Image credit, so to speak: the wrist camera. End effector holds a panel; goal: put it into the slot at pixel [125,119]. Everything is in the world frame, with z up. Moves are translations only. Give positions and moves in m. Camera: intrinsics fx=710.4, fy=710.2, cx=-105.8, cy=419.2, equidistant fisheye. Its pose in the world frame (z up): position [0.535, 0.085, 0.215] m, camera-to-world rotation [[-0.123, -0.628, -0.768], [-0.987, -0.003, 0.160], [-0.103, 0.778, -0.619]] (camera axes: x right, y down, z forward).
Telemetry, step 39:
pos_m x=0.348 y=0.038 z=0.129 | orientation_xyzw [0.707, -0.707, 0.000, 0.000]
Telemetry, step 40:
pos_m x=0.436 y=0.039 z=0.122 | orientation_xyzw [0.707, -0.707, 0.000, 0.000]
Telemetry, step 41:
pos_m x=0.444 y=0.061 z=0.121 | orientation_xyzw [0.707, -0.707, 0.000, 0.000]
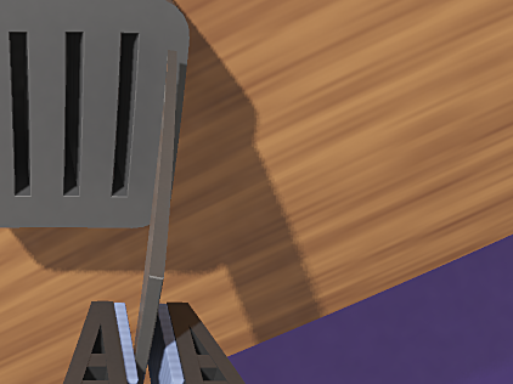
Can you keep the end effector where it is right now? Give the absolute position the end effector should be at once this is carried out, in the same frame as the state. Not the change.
x=0.444 y=0.061 z=0.121
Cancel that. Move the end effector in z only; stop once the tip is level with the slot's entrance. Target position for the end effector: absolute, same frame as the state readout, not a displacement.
x=0.444 y=0.061 z=0.116
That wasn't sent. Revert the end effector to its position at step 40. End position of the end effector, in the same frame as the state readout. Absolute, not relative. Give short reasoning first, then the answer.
Now at x=0.444 y=0.061 z=0.121
Move by x=-0.008 y=-0.022 z=0.001
x: 0.444 - 0.008 = 0.436
y: 0.061 - 0.022 = 0.039
z: 0.121 + 0.001 = 0.122
So: x=0.436 y=0.039 z=0.122
